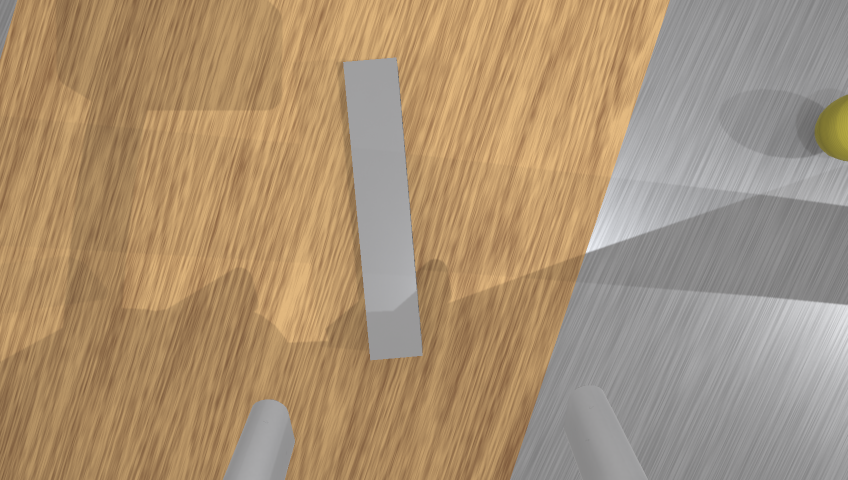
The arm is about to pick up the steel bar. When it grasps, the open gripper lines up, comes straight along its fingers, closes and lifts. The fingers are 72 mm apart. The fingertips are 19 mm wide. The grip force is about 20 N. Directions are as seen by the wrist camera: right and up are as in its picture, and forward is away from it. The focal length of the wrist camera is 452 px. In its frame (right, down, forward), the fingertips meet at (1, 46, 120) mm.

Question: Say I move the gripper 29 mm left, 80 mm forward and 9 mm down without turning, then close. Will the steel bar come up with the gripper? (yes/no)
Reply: no

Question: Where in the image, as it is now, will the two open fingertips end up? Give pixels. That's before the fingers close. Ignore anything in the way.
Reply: (280, 369) and (443, 362)

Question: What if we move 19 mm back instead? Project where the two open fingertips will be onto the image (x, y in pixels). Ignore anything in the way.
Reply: (267, 455) and (591, 441)

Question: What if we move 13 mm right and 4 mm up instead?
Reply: (341, 406) and (612, 394)
